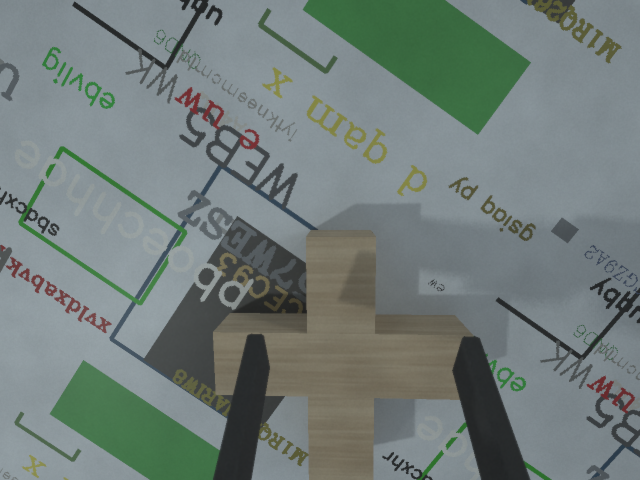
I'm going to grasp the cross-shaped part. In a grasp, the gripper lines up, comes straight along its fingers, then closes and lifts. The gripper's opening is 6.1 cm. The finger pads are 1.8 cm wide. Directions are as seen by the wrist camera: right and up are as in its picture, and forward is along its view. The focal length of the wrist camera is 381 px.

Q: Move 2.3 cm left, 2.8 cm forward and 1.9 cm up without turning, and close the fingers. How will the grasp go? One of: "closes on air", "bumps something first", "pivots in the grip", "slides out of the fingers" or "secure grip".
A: closes on air

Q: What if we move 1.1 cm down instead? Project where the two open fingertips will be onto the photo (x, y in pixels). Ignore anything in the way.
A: [267, 381] and [455, 384]

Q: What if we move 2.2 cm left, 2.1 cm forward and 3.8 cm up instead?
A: [216, 235] and [376, 235]

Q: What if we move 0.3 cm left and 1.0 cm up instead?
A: [260, 318] and [447, 320]

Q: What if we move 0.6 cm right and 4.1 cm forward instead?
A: [293, 321] and [434, 323]
